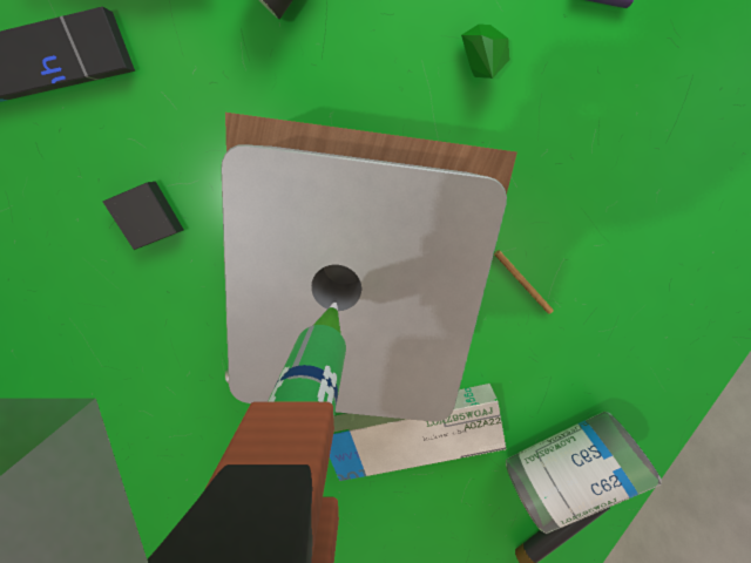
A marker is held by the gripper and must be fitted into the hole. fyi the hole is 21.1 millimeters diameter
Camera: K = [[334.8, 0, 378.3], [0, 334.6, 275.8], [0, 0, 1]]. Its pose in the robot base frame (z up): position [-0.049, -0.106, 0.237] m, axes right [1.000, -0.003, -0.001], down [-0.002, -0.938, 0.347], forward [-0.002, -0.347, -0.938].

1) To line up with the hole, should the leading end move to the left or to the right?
Left
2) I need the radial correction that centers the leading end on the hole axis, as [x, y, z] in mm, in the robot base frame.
[0.1, 4.2, 0.0]
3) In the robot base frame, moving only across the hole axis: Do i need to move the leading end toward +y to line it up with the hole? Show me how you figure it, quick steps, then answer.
Move to the right ≈ -1.2 mm, along [0.95, -0.31, 0.00]
Move away from the viewer ≈ -4.0 mm, along [-0.31, -0.95, 0.00]
y: -1.2 × -0.31 + -4.0 × -0.95 = 4.2 mm
Answer: Yes
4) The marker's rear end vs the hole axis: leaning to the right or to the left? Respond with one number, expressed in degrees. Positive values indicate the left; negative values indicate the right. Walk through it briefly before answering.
Leading end at (334, 304)
50 mm back along its center line: (311, 378)
If it were straight, that would be at (311, 384)
The difference has a component of 1.8 px to the left
At about 3.82 px/mm, that's 1.8 / 3.82 = 0.5 mm
Its rear end leans asin(0.5 / 50) = 1° that way, so its leading end points to the right
Answer: +1
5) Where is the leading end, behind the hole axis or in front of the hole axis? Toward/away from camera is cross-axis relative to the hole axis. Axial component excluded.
Behind
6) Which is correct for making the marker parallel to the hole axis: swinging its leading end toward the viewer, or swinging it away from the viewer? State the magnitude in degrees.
2° toward
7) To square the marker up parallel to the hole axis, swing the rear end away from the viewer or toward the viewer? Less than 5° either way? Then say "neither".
neither
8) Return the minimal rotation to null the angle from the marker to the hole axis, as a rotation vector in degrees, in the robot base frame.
[2, 0, 0]
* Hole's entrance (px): (336, 288)
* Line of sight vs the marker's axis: 24°
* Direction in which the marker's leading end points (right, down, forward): [0.00, -0.31, 0.95]
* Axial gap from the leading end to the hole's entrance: 6.4 mm
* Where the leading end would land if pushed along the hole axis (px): (336, 297)
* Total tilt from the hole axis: 2°
